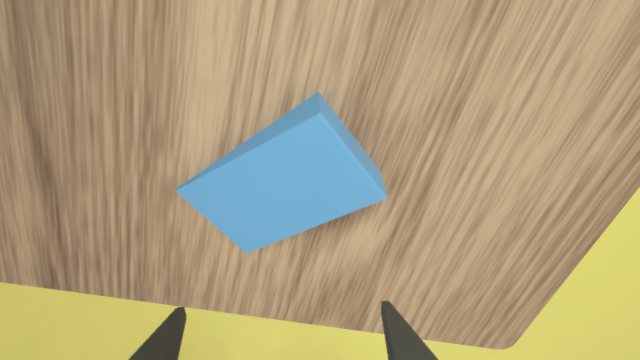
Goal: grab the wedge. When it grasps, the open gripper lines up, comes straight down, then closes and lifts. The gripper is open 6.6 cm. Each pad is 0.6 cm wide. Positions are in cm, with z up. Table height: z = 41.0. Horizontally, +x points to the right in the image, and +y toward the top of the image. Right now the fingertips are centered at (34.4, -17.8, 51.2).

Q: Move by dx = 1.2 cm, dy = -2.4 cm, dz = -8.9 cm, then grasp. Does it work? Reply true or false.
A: false

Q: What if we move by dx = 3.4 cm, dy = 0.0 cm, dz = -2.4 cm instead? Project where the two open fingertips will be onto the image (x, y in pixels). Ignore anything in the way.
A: (289, 257) and (460, 253)

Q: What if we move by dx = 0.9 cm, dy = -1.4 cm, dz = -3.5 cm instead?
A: (230, 264) and (387, 260)

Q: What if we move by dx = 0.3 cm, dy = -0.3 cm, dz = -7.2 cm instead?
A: (226, 191) and (365, 188)

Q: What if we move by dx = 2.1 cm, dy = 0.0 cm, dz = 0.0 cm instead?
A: (249, 309) and (443, 303)

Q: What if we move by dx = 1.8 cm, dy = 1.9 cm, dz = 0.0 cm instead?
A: (234, 269) and (443, 263)
